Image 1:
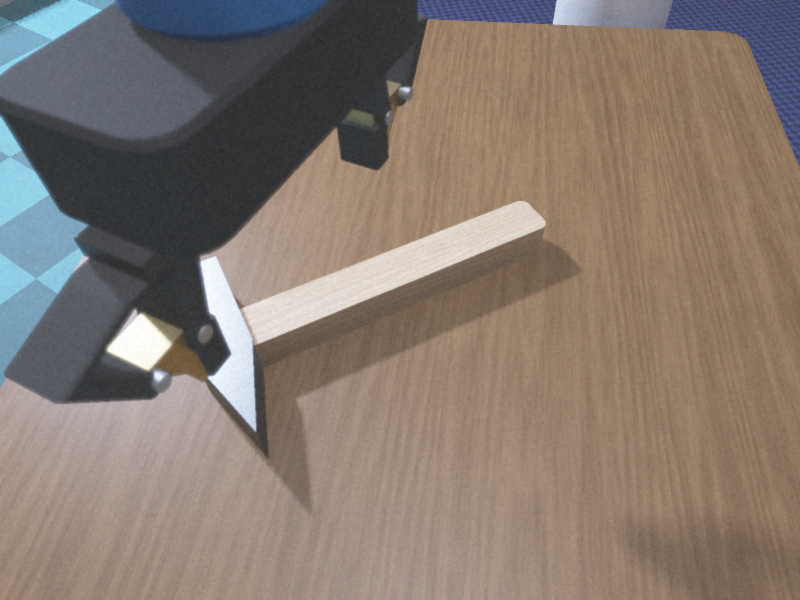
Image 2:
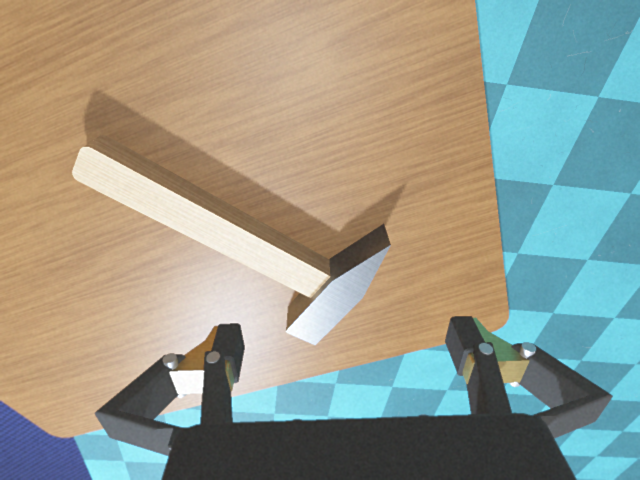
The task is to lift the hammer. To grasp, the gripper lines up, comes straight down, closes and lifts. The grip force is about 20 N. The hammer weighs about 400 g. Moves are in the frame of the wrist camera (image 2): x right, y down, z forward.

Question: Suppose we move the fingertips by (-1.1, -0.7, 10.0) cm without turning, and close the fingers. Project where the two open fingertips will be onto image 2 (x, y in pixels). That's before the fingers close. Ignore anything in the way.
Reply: (258, 287) and (380, 283)

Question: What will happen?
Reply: It's held firmly, and lifts cleanly.
